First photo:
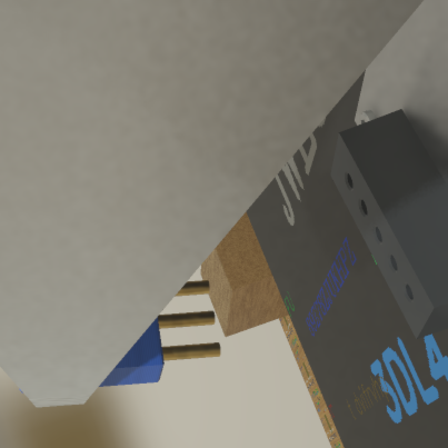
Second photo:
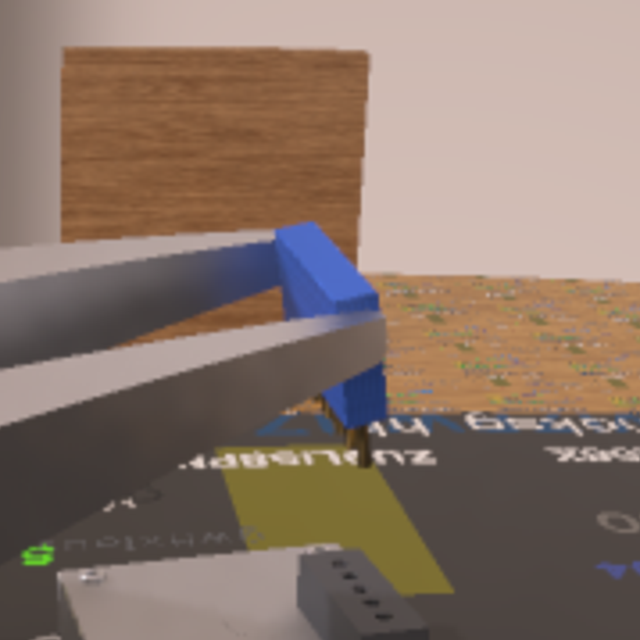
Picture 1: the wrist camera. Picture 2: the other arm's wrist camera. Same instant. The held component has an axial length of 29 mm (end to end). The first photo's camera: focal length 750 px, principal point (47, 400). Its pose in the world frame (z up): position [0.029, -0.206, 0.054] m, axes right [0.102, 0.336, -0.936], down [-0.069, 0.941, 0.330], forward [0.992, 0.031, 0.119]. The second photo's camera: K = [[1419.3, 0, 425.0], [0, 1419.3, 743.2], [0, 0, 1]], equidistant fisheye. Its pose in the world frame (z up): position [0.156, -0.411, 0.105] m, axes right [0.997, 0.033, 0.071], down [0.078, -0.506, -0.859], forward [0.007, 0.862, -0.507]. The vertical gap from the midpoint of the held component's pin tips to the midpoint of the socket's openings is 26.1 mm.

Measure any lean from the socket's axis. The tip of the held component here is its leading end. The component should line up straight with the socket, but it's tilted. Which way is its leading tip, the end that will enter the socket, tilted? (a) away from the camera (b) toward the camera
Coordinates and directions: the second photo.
a
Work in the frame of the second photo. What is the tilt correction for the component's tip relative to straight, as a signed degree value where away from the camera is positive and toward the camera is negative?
-14.9°
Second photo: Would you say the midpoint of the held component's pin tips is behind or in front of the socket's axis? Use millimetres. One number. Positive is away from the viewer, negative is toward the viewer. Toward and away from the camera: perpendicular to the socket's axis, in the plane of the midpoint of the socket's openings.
-1
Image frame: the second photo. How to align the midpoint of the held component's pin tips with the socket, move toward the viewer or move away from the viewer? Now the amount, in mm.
Away, 1 mm
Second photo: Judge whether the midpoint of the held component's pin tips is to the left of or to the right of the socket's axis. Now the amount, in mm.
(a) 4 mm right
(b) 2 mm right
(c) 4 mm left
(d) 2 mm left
c
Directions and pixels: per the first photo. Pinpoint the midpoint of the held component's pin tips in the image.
(208, 286)
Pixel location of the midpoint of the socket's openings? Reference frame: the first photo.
(377, 235)
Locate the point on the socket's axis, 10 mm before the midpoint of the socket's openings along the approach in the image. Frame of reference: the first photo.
(311, 258)
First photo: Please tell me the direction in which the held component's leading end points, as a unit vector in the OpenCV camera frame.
[1.00, -0.08, 0.00]
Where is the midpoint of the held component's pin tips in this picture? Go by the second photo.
(341, 430)
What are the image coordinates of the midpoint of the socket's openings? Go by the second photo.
(360, 588)
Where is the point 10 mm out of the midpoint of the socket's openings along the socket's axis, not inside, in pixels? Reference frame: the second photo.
(363, 529)
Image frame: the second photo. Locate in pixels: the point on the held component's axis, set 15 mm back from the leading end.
(332, 343)
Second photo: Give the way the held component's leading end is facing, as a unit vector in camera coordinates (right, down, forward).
[0.05, 0.70, 0.71]
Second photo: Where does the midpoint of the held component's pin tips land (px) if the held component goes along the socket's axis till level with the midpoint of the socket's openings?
(333, 589)
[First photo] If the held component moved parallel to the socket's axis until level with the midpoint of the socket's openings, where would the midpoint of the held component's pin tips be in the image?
(384, 223)
